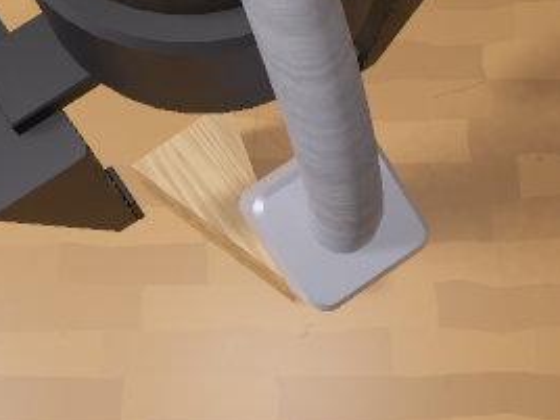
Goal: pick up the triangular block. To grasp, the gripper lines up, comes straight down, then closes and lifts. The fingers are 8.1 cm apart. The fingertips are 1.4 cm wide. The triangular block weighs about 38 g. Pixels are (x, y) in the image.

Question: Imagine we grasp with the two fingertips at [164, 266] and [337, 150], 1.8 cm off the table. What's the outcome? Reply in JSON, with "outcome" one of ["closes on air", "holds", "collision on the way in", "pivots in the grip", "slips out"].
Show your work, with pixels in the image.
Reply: Way in: clear.
The fingers overlap it by 2.3 cm from their tips.
Width at the pads: 2.5 cm
Once gripped, the pads press on it about 15° from head-on.
Weight: about 38 g
Center of mass: [221, 196], 1.0 cm horizontally from the middle of where it's gripped
The pads can hold that.
Answer: {"outcome": "holds"}
